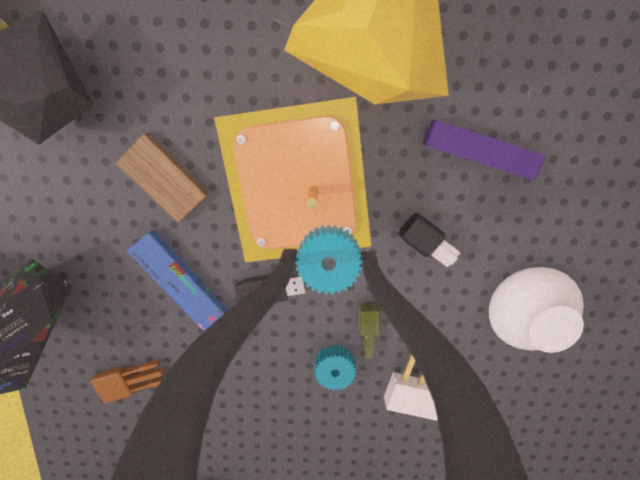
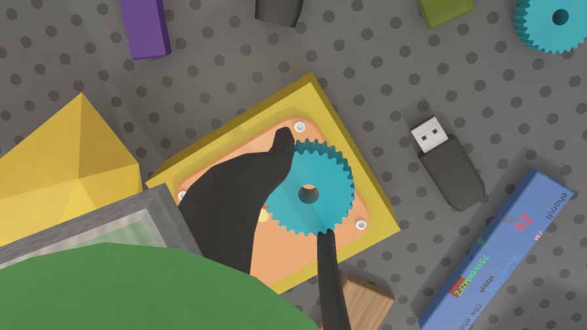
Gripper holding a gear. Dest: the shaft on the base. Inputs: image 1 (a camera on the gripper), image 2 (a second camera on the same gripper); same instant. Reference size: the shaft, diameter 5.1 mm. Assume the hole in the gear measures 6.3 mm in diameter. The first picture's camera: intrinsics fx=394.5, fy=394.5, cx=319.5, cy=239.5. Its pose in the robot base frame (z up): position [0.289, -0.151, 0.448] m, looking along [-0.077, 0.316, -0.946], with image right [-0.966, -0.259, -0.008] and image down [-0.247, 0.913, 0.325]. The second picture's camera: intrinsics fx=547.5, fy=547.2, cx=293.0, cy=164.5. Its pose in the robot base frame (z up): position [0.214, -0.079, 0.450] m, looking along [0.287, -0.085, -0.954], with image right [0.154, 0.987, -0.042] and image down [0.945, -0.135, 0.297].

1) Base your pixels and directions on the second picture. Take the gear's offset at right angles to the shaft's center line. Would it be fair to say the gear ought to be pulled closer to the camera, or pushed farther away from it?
pushed
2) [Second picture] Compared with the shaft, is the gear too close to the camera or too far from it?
Too close
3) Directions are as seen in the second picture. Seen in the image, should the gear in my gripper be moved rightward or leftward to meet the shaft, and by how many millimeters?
Leftward, 14 mm
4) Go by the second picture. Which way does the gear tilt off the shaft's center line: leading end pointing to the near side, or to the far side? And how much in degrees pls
near side, 2 degrees
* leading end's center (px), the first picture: (329, 254)
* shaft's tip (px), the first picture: (312, 203)
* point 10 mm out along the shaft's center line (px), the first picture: (311, 209)
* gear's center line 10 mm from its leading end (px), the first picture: (328, 262)
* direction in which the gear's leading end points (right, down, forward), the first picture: [0.03, -0.31, 0.95]
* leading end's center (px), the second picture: (309, 179)
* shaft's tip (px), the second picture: (261, 215)
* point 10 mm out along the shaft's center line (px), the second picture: (258, 226)
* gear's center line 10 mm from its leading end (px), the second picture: (308, 191)
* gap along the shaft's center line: 0.8 cm
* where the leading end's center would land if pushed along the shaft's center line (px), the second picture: (309, 172)
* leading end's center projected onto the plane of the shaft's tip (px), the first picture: (328, 248)
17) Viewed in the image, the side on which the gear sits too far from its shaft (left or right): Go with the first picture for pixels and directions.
Right
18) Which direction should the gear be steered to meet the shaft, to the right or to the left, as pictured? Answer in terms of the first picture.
It should be steered to the left.
